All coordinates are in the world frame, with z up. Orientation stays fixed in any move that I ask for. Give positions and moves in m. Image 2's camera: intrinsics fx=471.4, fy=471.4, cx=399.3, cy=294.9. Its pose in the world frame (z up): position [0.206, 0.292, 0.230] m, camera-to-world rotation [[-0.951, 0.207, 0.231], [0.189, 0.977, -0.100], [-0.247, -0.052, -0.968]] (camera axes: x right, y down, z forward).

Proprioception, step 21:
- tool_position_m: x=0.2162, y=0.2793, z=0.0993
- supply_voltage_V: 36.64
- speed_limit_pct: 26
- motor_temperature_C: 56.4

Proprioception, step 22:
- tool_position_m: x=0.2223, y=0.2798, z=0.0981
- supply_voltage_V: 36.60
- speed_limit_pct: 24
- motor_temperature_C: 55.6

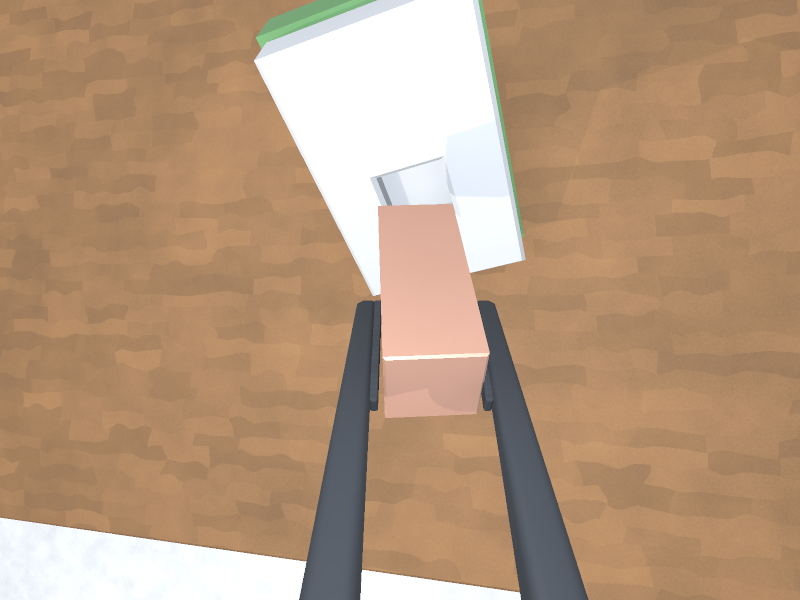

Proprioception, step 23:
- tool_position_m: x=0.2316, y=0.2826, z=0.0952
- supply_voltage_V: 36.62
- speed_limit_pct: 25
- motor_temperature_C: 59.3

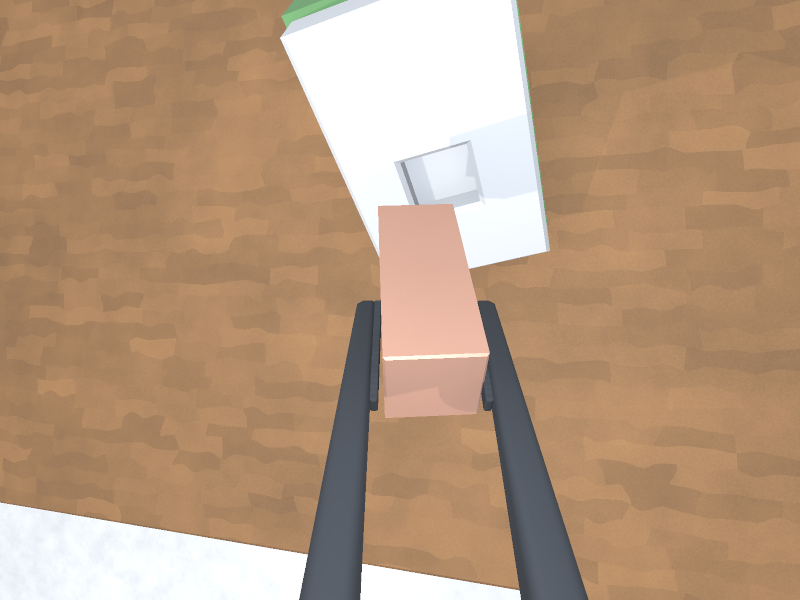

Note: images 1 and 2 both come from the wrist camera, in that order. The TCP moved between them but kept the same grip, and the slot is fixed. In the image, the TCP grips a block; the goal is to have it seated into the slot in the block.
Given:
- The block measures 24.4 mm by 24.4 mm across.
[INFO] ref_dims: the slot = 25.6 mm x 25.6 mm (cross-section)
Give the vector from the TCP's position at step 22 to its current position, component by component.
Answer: x=0.0093, y=0.0028, z=-0.0029
